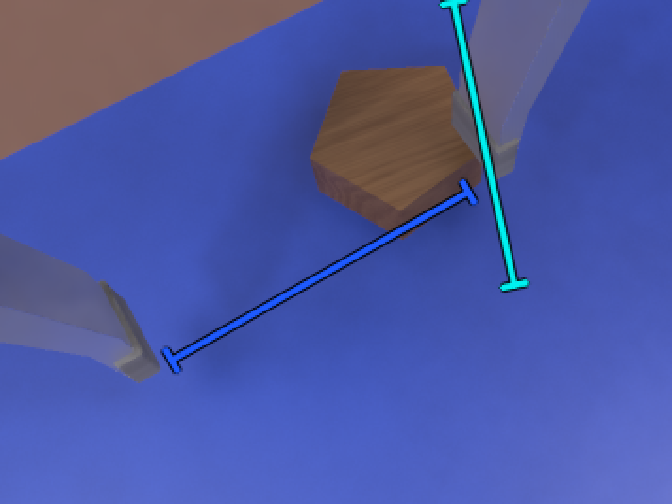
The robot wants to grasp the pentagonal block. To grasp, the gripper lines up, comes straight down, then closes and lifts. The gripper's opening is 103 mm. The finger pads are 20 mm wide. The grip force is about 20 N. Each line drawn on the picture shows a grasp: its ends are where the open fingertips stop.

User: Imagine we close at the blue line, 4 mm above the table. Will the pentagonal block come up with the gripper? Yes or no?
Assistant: No
